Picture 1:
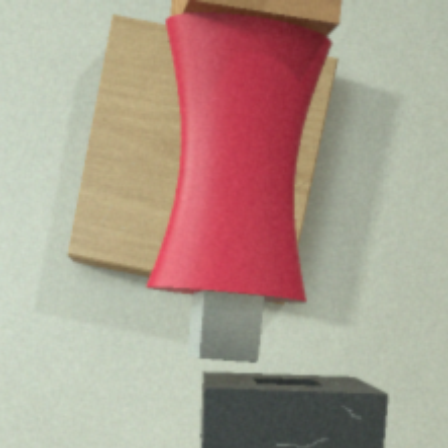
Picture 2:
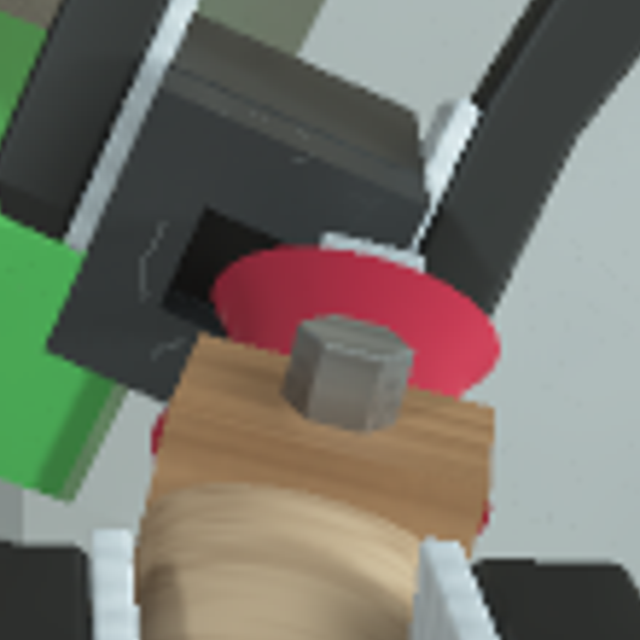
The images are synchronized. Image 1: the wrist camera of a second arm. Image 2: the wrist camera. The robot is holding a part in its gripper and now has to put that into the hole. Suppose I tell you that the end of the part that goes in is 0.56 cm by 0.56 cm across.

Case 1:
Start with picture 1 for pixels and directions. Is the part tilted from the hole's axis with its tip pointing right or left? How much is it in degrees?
left, 2°
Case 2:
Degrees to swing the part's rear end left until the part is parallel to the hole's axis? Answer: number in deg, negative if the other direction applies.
2
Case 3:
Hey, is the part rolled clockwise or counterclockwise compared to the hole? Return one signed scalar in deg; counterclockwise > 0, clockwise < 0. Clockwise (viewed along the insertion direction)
11
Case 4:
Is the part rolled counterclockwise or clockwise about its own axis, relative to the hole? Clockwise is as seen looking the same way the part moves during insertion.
counterclockwise
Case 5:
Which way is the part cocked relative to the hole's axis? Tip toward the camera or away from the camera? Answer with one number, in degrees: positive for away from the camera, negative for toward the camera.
-5
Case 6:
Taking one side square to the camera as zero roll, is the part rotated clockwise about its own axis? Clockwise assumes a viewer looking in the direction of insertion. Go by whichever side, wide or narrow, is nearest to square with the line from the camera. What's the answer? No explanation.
no
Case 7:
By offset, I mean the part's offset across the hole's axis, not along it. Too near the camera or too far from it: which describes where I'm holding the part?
Too near the camera.
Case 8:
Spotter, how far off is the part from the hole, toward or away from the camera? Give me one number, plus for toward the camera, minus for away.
+3.4 mm
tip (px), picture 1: [221, 360]
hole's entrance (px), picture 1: [286, 381]
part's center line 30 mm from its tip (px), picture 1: [250, 24]
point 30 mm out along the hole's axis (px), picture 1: [306, 51]
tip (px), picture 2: [363, 290]
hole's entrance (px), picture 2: [233, 280]
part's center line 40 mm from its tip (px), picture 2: [296, 567]
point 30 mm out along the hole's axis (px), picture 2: [204, 433]
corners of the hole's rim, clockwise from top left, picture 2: [204, 206], [309, 253], [260, 353], [158, 308]
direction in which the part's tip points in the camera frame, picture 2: [0.20, -0.39, 0.90]
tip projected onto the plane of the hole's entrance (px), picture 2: [363, 281]
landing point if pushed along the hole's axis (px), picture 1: [220, 382]
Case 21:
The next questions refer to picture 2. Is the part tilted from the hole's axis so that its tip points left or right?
right
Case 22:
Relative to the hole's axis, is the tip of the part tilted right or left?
right
